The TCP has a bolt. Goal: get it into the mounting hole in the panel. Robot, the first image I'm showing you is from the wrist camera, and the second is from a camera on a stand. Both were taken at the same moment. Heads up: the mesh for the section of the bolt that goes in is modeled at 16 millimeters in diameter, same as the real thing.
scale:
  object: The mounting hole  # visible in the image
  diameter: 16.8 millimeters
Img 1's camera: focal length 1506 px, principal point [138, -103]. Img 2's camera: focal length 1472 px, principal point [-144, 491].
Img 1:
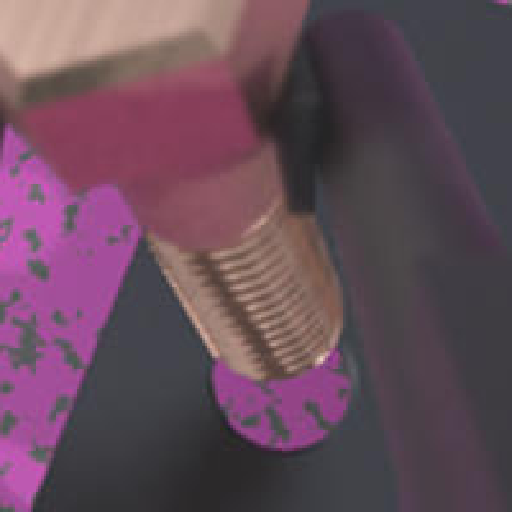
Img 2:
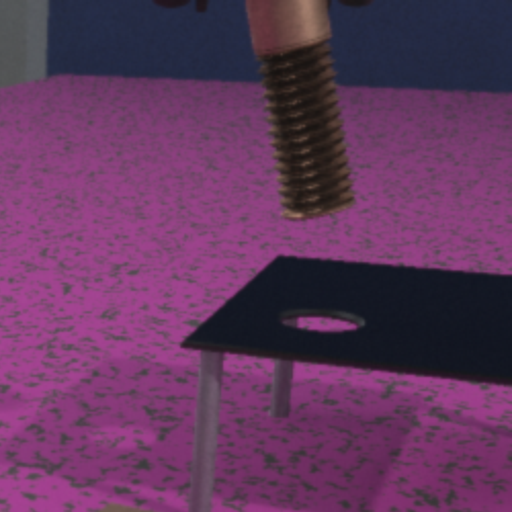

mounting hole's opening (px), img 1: [282, 377]
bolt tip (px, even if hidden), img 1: [274, 313]
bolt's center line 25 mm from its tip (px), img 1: [228, 218]
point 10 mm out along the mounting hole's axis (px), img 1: [288, 349]
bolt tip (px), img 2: [319, 210]
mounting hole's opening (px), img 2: [320, 319]
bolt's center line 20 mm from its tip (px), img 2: [304, 117]
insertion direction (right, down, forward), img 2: [0.01, 0.93, 0.36]
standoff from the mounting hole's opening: 24.3 mm
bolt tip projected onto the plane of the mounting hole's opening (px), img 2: [307, 320]
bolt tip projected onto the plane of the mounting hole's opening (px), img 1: [259, 386]
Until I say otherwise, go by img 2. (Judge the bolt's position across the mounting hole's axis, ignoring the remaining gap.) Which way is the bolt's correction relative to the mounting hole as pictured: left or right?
Right
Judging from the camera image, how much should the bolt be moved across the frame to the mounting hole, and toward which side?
2.6 mm toward the right
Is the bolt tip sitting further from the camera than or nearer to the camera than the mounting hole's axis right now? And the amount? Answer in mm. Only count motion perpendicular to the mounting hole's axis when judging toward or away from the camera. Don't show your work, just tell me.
nearer, 1.6 mm
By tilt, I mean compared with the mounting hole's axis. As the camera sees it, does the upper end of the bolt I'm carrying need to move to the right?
Yes
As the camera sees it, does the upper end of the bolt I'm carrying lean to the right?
No
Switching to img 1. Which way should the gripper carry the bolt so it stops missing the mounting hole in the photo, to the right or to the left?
It should carry it to the right.
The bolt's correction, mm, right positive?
2.5 mm
